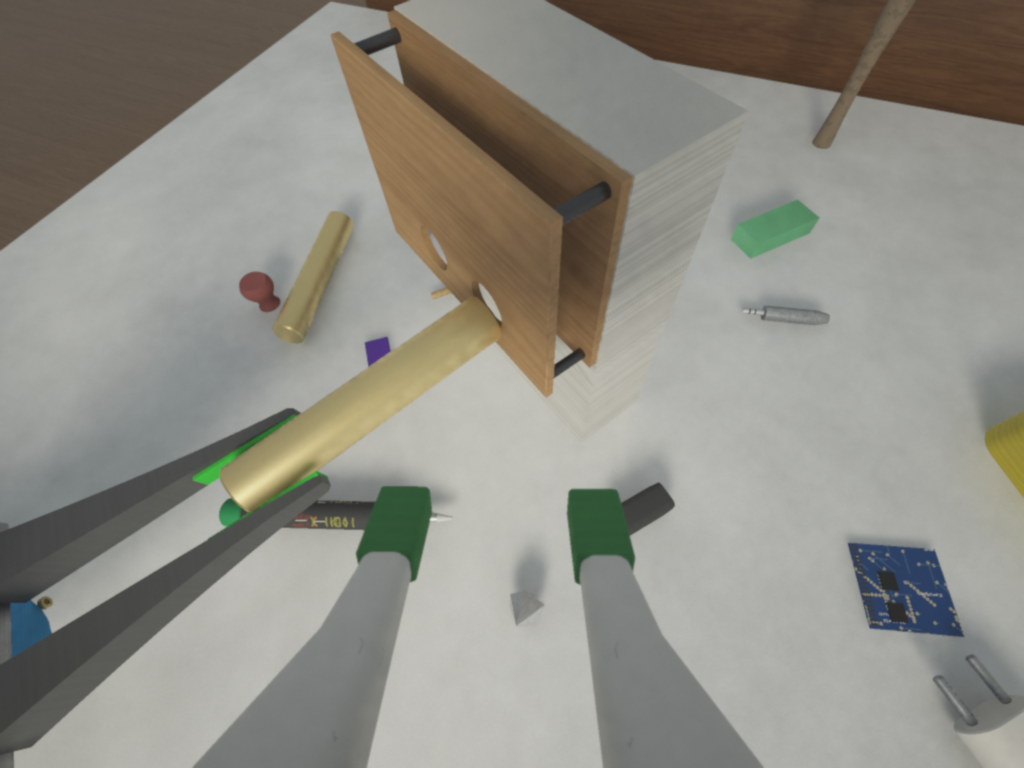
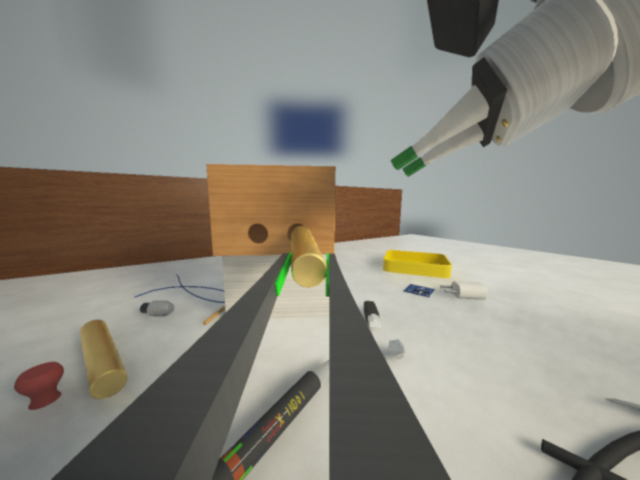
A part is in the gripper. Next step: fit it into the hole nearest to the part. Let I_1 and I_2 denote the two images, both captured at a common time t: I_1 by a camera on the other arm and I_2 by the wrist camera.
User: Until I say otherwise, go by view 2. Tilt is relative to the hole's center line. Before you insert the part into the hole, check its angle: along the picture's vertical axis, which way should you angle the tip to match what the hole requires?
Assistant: Down
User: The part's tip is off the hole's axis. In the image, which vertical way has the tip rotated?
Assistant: Up
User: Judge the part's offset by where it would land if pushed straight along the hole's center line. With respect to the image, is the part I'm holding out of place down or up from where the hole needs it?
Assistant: down
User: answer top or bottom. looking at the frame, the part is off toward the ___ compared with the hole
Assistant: bottom
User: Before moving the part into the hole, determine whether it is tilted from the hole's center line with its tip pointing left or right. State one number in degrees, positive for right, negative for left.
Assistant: -3
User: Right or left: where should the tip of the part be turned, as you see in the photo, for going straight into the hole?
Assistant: right
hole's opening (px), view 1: (486, 304)
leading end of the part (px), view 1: (487, 316)
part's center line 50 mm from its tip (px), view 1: (384, 388)
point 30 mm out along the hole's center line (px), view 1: (424, 342)
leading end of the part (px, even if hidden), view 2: (301, 235)
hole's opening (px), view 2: (297, 233)
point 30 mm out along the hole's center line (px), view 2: (296, 238)
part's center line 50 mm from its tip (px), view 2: (303, 246)
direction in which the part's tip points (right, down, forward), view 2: [-0.12, -0.20, 0.97]
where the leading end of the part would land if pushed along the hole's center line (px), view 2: (301, 235)
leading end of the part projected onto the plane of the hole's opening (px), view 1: (492, 313)
